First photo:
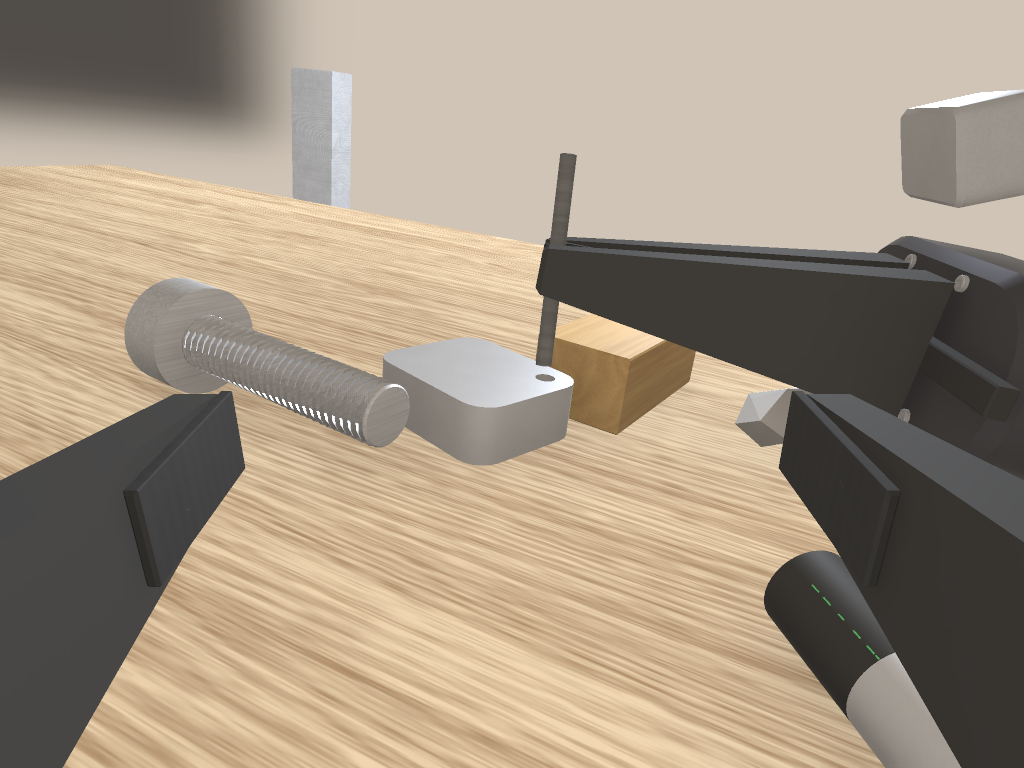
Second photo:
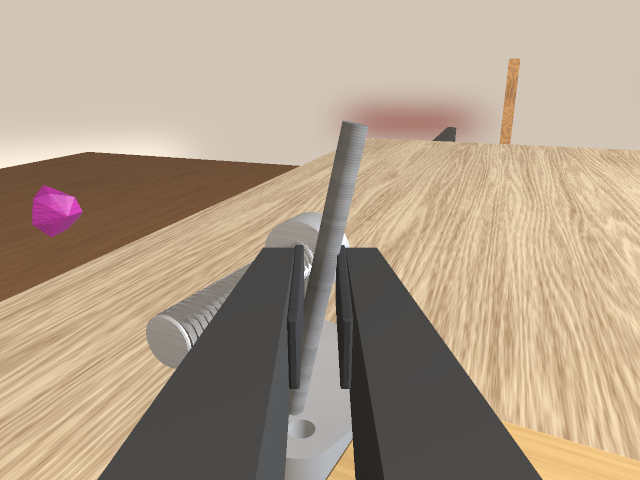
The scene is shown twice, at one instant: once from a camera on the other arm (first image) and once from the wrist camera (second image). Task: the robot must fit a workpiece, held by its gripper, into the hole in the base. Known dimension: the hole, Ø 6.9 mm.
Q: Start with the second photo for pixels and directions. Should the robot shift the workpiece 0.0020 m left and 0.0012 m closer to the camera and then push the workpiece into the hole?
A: No. That move goes the wrong way. Tilt the workpiece's tail end 12 degrees left, pivoting on its leading end. Move the workpiece 0.0020 m right and 0.0012 m closer to the camera. Then guide it straight in.
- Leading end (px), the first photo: (543, 365)
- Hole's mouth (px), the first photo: (545, 377)
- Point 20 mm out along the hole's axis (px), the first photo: (552, 322)
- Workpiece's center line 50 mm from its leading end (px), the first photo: (561, 215)
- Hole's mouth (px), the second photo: (301, 428)
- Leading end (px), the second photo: (292, 408)
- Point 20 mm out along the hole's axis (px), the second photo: (300, 357)
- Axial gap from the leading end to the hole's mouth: 0.0053 m
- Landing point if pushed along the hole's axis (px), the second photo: (292, 425)
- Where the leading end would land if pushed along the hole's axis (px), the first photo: (541, 379)
